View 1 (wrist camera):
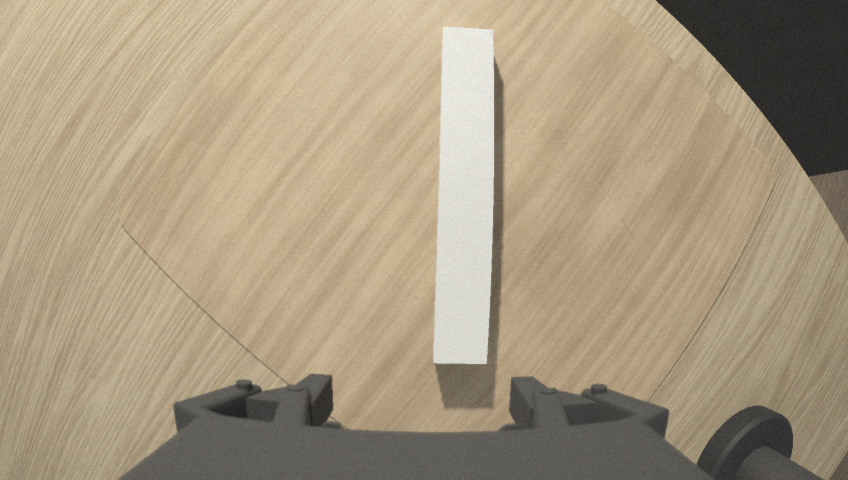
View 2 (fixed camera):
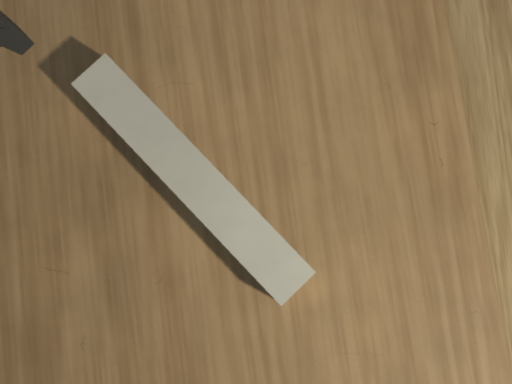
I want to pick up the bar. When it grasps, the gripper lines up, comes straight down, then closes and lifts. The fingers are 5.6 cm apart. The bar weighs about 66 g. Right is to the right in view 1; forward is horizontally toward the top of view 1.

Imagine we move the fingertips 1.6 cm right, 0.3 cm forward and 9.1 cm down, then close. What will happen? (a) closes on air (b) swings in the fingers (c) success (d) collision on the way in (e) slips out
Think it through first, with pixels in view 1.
Open fingertips: [400, 326] and [506, 327]
Their height above the table: 0.5 cm
Way in: clear.
The fingers overlap it by 1.1 cm from their tips.
Width at the pads: 2.6 cm
Once gripped, the pads press on it head-on.
Weight: about 66 g
Center of mass: [465, 189], 7.2 cm horizontally from the middle of where it's gripped
The pads can hold that.
Answer: c

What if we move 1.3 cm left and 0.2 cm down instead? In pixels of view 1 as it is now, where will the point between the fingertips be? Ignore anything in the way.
[381, 393]

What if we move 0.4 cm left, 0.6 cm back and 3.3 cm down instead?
[412, 381]

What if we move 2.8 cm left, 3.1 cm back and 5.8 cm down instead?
[362, 413]

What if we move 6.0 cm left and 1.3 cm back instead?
[245, 422]

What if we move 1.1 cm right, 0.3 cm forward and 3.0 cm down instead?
[451, 360]

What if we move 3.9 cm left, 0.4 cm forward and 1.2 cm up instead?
[288, 392]
